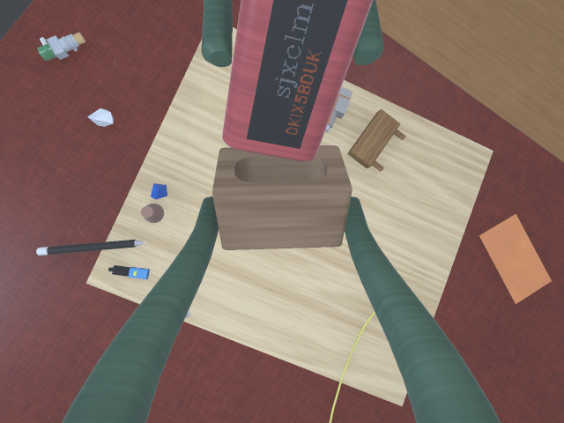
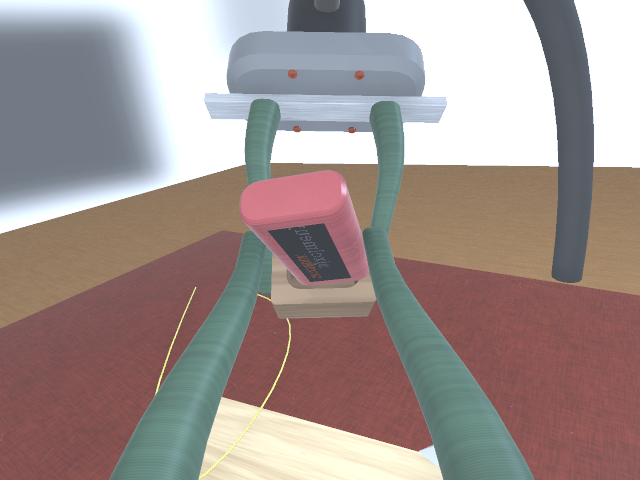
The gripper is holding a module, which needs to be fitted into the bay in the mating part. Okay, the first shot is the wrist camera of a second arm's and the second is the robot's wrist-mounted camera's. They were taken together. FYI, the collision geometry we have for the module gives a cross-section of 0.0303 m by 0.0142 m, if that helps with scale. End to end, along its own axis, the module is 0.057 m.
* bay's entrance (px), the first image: x=281, y=168
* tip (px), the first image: x=269, y=145
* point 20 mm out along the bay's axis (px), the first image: x=281, y=112
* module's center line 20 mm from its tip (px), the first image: x=284, y=85
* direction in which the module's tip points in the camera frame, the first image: [-0.24, 0.73, 0.65]
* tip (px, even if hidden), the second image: x=332, y=267
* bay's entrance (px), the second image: x=323, y=271
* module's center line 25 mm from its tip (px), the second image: x=317, y=242
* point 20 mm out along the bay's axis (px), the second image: x=323, y=253
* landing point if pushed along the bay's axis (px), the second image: x=331, y=273
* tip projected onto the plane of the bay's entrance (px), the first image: x=270, y=166
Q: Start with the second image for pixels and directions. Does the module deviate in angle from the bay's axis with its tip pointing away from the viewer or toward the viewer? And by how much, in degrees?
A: 1 degree away
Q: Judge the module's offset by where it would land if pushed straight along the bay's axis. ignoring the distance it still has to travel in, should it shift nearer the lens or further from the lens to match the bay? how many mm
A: further from the lens, 0.7 mm
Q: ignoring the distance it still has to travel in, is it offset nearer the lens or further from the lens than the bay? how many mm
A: nearer the lens, 0.7 mm
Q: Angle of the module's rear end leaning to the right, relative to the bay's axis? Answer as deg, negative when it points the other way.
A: -13
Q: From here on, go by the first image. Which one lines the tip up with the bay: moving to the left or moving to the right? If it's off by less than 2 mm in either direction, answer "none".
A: right
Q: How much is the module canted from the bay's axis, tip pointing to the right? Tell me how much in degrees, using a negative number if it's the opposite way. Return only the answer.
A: -13
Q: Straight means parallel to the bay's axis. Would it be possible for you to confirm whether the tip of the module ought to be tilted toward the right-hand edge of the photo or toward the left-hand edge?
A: It ought to be tilted toward the right-hand edge.
